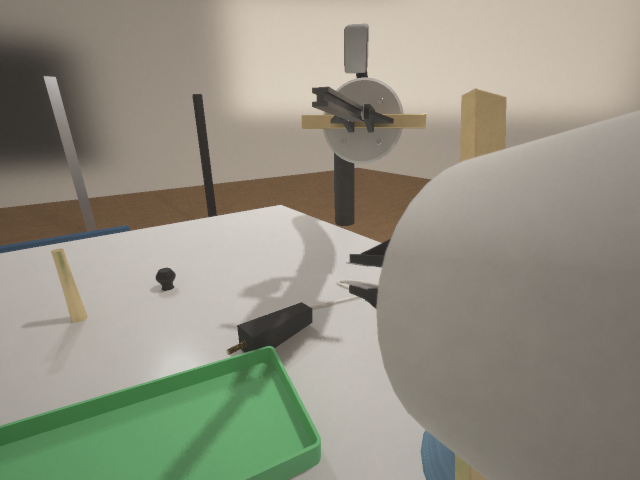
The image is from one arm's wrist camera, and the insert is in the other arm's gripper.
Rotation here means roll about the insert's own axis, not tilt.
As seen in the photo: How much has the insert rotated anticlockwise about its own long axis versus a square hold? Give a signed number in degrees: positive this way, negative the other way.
0.0
